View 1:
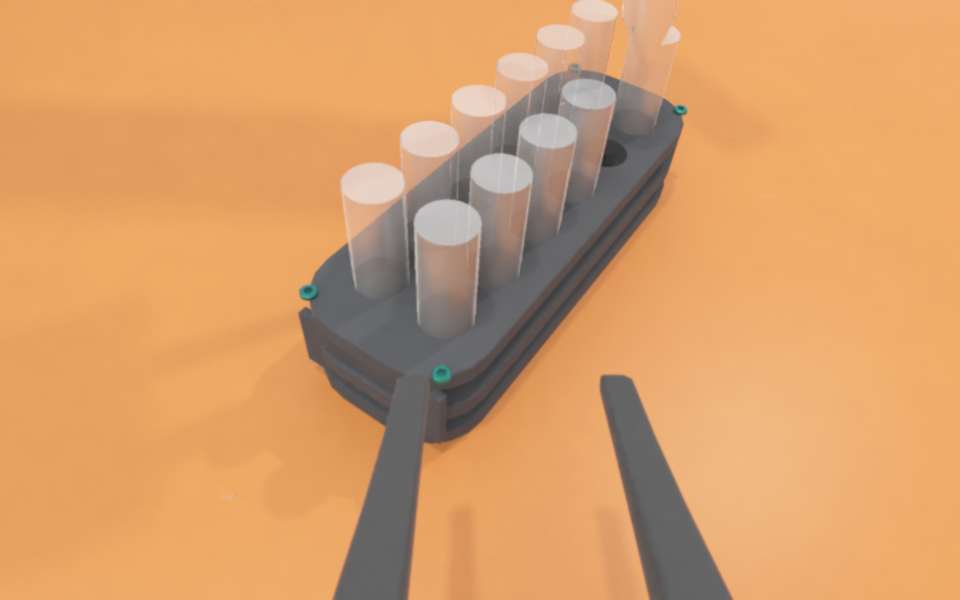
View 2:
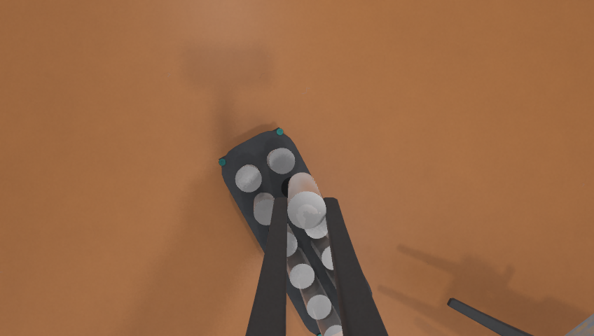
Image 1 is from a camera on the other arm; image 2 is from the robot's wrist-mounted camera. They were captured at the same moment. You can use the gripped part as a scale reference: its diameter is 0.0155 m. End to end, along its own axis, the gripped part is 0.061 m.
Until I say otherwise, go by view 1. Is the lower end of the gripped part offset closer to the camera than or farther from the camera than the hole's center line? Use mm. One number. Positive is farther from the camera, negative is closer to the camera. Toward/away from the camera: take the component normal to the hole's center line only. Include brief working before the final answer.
Tip at [645, 60], hole at [603, 152]
Gap along the axis ≈ 32.9 mm
Pushed straight in, it lands at [623, 148]
Its miss has a component of 7.6 px farther from the camera
Scale that way ≈ 1.75 px/mm
Offset = 7.6 / 1.75 = 4.3 mm
Final answer: +4.3
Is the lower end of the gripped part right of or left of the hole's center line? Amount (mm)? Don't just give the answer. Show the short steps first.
Tip at [645, 60], hole at [603, 152]
Gap along the axis ≈ 32.9 mm
Pushed straight in, it lands at [623, 148]
Its miss has a component of 18.0 px right
Scale that way ≈ 2.94 px/mm
Offset = 18.0 / 2.94 = 6.1 mm
Final answer: 6.1 mm right
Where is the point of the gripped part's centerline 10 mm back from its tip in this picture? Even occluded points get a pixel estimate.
[648, 28]
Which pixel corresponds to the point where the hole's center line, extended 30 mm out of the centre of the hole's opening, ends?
[622, 72]
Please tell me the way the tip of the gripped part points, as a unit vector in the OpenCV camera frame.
[0.10, 0.69, 0.72]
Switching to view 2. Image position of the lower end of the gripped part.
[301, 181]
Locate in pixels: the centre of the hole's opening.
[292, 187]
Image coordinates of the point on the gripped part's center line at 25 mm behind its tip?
[302, 190]
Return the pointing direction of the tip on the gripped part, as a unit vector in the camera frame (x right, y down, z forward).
[0.00, -0.14, 0.99]
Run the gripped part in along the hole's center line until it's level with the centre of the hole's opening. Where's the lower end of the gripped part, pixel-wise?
[293, 177]
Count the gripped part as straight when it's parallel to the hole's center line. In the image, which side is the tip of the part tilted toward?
Right
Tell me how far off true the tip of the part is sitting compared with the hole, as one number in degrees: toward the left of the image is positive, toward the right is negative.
-7°
